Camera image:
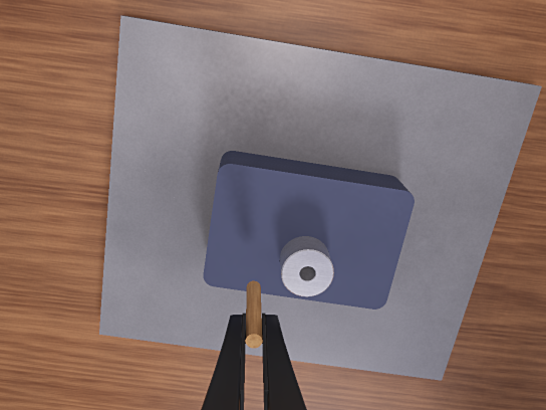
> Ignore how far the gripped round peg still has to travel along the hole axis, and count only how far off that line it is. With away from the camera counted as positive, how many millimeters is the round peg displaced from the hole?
3 mm
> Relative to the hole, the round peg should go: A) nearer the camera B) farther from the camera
A
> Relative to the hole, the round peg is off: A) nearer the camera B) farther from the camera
B
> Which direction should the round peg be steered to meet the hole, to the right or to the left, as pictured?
It should be steered to the right.
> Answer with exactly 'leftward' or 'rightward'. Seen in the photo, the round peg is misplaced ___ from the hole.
leftward
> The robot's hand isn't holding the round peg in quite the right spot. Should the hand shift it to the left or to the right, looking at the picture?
It should shift it to the right.
